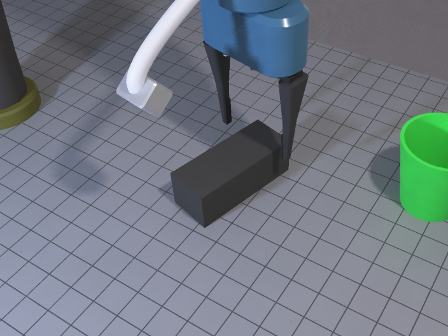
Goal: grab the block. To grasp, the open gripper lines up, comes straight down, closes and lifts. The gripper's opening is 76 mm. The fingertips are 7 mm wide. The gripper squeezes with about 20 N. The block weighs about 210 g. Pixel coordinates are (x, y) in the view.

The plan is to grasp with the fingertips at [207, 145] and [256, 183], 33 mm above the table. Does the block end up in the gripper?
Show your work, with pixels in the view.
Way in: clear.
The fingers overlap it by 8 mm from their tips.
Width at the pads: 46 mm
Once gripped, the pads press on it head-on.
Weight: about 210 g
Center of mass: [232, 171], 2 mm horizontally from the middle of where it's gripped
The pads can hold that.
Answer: Yes.
